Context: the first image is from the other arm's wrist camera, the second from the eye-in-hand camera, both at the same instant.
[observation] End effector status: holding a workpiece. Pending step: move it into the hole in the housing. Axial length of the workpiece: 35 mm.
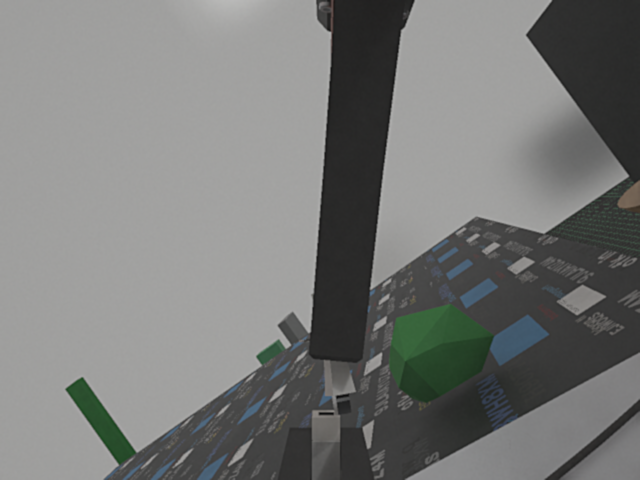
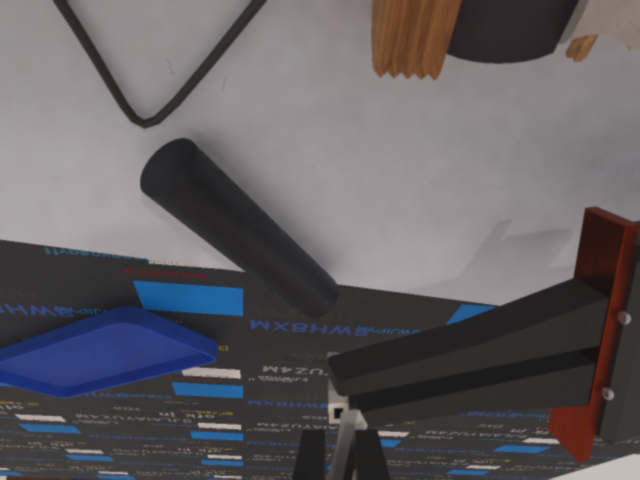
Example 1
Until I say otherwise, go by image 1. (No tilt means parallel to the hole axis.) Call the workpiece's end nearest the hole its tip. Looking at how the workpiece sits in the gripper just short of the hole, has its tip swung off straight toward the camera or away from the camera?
Its tip has swung 13° toward the camera.
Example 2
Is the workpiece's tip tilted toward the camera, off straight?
Yes.
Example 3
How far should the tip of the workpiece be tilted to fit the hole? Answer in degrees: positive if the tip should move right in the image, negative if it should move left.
-9°
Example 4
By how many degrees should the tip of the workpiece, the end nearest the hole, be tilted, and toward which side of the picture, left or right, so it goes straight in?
9° to the left
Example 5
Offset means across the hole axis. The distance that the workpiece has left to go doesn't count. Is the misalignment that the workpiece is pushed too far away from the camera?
No
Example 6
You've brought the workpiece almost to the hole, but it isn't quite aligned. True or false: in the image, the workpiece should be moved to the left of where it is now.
True
